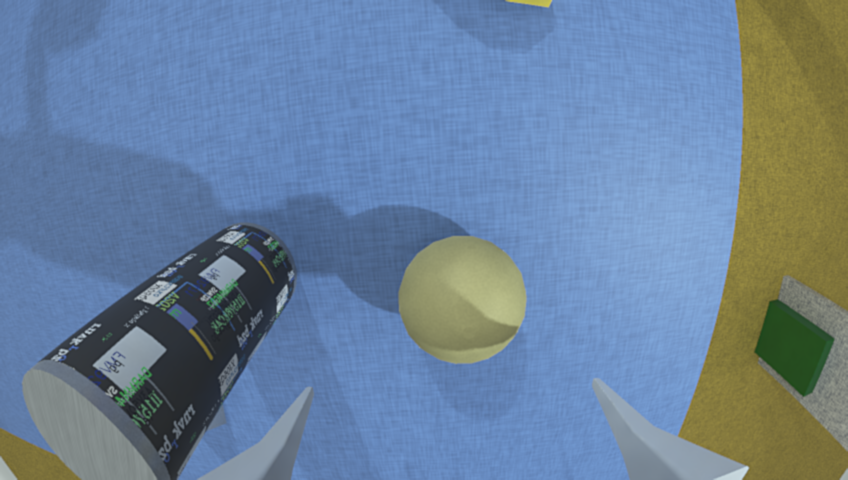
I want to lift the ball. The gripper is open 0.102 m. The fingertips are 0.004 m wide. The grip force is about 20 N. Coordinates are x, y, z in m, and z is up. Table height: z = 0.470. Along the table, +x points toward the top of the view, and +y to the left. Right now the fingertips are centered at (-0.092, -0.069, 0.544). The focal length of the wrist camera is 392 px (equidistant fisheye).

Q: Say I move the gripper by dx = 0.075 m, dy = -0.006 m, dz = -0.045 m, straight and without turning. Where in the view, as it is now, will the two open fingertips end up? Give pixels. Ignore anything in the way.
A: (338, 160) and (589, 159)

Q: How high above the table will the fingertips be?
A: 0.028 m

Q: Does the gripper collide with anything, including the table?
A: No
